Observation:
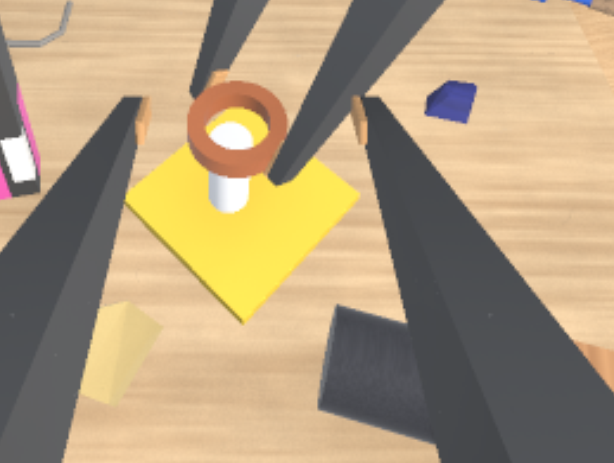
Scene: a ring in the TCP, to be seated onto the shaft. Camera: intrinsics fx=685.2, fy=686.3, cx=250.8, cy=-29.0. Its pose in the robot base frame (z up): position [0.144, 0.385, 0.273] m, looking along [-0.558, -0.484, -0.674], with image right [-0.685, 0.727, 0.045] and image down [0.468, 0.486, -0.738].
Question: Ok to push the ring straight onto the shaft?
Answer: Yes. It's lined up and straight, so slide it straight on.

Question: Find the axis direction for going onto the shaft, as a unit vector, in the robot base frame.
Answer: [0.00, 0.00, -1.00]

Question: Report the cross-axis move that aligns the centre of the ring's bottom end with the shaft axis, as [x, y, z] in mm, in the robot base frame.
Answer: [2.2, -0.5, 0.0]

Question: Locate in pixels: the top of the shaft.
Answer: [230, 140]

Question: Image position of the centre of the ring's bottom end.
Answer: [236, 134]

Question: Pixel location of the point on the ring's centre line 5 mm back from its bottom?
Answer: [237, 125]

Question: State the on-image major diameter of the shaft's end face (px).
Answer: 43 px

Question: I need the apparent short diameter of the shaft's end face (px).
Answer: 37 px

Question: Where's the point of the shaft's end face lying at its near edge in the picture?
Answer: [229, 159]

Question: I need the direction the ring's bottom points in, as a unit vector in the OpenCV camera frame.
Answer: [-0.04, 0.74, 0.67]

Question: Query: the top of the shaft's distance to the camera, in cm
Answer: 23.1 cm

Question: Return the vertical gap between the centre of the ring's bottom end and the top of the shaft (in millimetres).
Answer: 1.6 mm

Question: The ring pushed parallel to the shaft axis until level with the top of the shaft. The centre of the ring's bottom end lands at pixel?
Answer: [236, 137]

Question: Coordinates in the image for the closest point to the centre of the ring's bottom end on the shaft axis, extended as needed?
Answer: [230, 137]
